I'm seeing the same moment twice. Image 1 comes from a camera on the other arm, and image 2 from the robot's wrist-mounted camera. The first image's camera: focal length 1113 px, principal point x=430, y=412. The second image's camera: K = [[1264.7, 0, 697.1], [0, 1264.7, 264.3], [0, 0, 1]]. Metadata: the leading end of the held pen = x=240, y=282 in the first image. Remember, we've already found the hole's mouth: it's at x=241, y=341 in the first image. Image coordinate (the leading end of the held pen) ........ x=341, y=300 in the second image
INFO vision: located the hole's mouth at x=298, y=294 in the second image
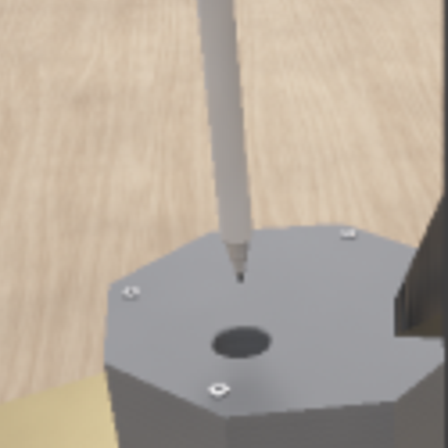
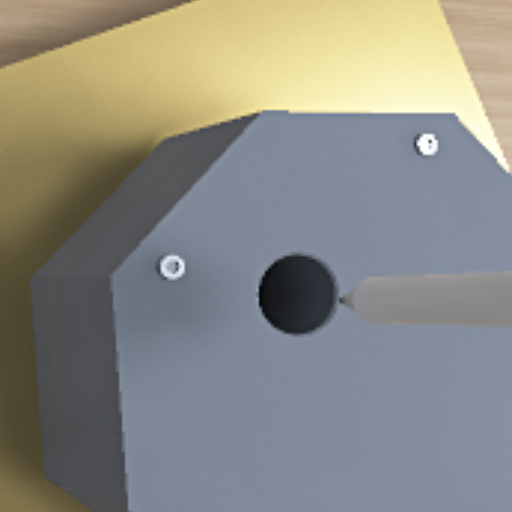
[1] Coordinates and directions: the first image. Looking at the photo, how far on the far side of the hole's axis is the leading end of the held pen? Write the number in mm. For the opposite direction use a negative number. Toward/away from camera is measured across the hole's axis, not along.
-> +0.4
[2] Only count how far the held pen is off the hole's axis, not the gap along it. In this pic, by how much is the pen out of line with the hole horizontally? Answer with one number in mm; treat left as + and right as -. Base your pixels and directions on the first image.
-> -1.0 mm
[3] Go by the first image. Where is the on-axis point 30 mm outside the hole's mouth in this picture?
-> x=231, y=224
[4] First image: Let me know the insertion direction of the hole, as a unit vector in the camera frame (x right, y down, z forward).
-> [-0.02, 0.81, 0.58]
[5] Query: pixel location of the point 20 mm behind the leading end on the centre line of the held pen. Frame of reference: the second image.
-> x=401, y=299
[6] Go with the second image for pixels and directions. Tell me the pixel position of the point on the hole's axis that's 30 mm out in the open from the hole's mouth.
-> x=381, y=293
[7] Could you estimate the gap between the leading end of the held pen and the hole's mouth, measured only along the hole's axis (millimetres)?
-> 15.3
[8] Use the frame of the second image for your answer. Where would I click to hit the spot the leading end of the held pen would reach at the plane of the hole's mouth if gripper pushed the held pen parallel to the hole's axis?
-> x=301, y=300
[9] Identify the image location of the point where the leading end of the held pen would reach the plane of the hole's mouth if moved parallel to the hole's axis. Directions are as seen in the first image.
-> x=245, y=340
